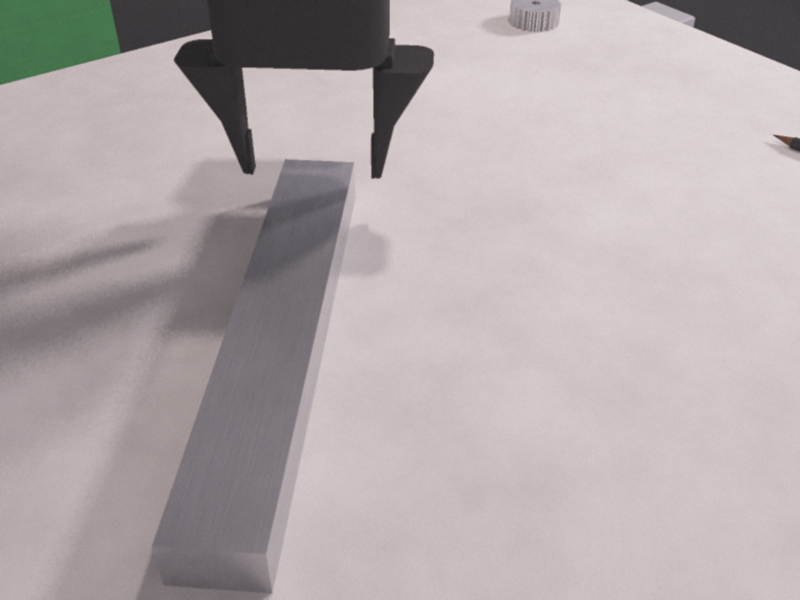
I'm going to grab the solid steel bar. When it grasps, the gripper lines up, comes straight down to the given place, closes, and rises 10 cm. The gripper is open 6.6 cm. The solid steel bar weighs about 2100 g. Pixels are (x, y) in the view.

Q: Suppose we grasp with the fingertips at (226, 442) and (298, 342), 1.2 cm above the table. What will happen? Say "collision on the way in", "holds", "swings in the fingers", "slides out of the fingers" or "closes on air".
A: collision on the way in
